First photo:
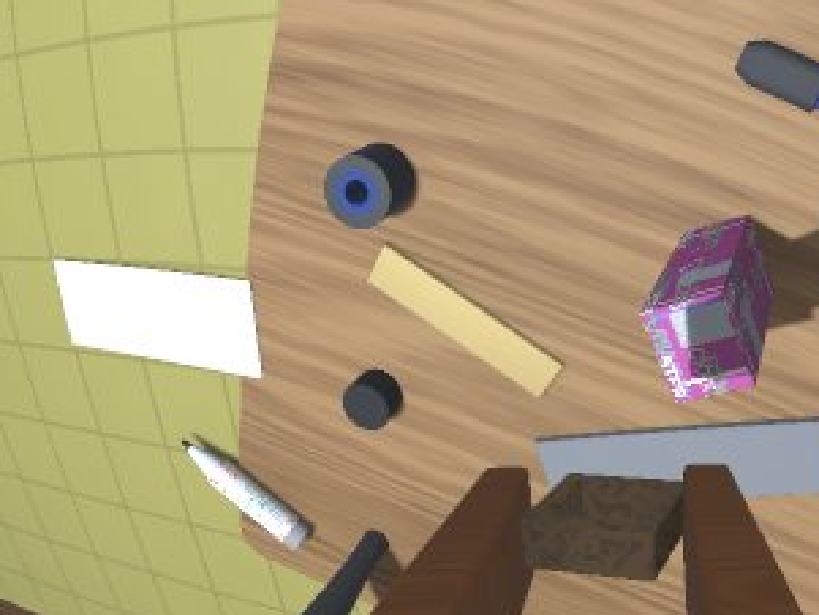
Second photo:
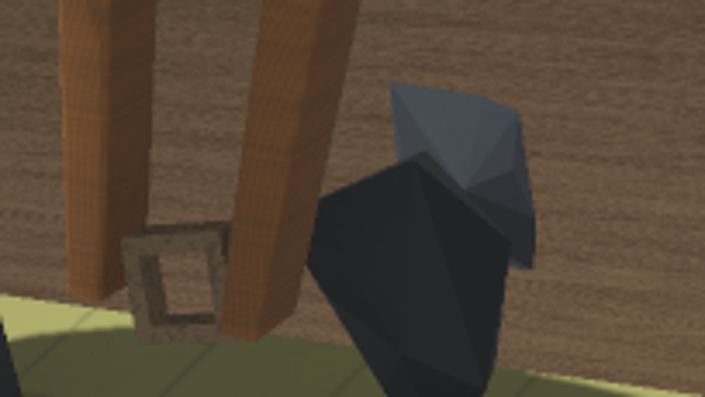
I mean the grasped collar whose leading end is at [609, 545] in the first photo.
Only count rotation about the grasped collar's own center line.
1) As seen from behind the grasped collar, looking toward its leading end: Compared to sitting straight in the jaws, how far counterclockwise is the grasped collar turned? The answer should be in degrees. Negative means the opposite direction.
-15.6

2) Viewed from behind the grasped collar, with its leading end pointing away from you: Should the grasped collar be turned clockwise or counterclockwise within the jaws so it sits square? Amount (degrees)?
counterclockwise, 15.6°

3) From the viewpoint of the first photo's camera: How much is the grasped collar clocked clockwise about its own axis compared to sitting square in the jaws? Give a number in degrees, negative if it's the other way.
+15.6

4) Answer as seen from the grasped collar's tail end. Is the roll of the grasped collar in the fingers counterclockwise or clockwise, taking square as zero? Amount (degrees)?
clockwise, 15.6°
